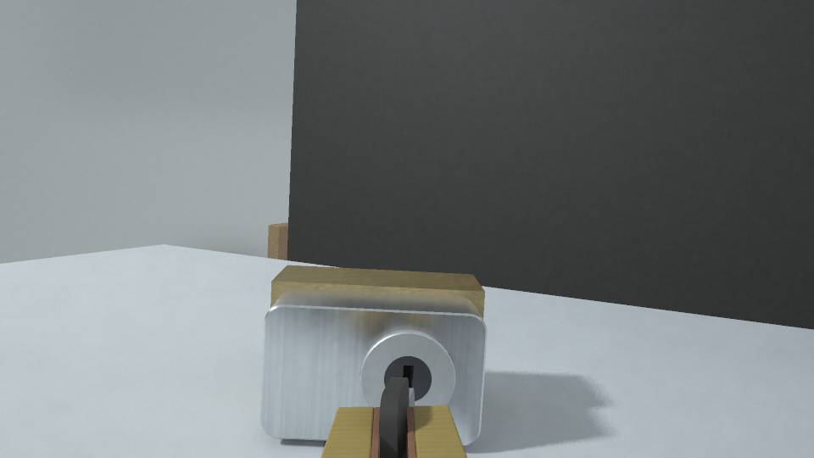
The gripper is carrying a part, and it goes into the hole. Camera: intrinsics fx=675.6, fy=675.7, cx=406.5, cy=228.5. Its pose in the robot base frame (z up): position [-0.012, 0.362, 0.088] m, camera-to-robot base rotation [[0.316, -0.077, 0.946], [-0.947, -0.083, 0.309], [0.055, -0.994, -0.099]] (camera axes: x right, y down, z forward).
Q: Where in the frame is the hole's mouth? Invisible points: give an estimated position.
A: (407, 379)

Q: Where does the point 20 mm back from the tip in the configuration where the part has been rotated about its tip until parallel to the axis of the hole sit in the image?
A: (411, 429)

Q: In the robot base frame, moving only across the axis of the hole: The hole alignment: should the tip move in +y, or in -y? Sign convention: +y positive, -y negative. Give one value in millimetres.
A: 0.1

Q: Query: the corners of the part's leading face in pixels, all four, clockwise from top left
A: (404, 395), (414, 395), (414, 404), (404, 404)

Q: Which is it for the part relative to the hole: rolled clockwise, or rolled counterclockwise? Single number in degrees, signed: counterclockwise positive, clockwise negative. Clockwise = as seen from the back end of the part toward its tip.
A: 4

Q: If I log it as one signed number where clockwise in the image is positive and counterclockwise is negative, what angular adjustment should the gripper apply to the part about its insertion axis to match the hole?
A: 4°

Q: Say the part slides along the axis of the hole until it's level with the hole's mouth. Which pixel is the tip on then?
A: (408, 379)

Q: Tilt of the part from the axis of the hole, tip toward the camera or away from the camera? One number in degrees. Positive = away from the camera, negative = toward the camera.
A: 5

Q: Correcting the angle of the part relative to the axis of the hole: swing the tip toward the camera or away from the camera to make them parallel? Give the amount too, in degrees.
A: 5° toward

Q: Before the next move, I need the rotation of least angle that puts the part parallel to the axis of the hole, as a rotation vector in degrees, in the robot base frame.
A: [1, -4, 8]

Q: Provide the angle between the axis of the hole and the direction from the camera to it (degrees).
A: 18

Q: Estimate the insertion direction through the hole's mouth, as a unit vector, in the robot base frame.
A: [0.94, 0.34, 0.00]

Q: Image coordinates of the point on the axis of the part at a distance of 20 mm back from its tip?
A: (401, 422)

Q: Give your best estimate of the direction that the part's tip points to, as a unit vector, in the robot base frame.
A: [0.98, 0.21, -0.07]

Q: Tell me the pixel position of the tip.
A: (409, 400)

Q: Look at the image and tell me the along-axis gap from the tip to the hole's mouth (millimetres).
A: 17.6

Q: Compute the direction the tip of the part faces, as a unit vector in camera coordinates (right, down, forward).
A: [0.11, -0.02, 0.99]

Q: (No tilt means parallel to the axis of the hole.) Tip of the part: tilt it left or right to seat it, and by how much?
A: Left by 7°

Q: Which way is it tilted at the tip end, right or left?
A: right
